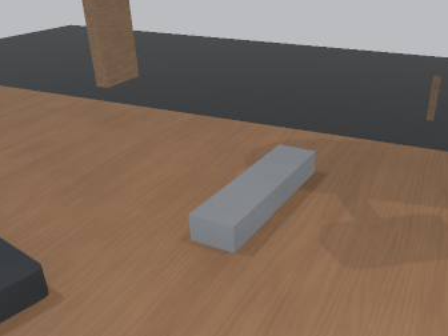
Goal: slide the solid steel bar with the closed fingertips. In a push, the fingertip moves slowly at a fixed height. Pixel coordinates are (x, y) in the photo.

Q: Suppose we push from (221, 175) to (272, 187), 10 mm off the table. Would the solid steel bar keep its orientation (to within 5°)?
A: No.
